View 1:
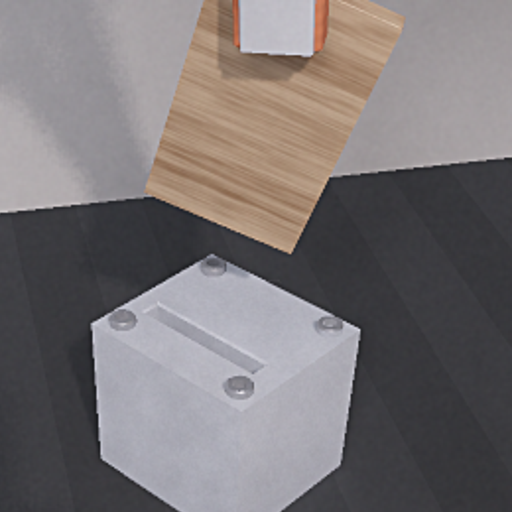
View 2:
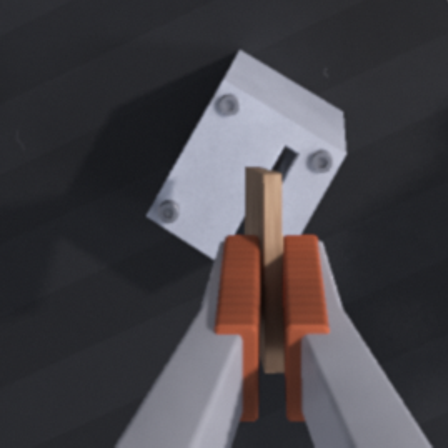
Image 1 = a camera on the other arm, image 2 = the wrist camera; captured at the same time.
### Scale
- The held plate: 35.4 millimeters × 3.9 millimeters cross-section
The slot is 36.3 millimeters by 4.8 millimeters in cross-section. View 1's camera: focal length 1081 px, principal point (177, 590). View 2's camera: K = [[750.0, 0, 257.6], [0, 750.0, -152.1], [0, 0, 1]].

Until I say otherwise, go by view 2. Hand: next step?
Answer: Tilt the held plate's tail end 5.8° left and 20.1° to the far side, pivoting on its tip. Roll it 30.2° clockwise, as seen from its tail end. Shift the held plate 0.8 mm right and 3.1 mm to the far side. Then push it straight in.
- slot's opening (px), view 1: (203, 336)
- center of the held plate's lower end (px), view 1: (219, 218)
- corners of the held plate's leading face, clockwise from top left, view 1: (148, 181), (294, 243), (290, 254), (143, 193)
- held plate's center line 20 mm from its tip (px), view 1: (248, 147)
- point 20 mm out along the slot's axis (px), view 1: (204, 264)
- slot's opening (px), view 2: (262, 200)
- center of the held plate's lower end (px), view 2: (251, 236)
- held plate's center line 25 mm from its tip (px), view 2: (259, 248)
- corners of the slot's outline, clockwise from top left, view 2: (284, 146), (297, 154), (240, 254), (227, 246)
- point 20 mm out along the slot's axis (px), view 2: (256, 228)
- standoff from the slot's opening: 31.9 mm
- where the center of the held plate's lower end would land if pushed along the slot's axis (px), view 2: (261, 190)
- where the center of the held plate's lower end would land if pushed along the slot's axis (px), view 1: (216, 337)
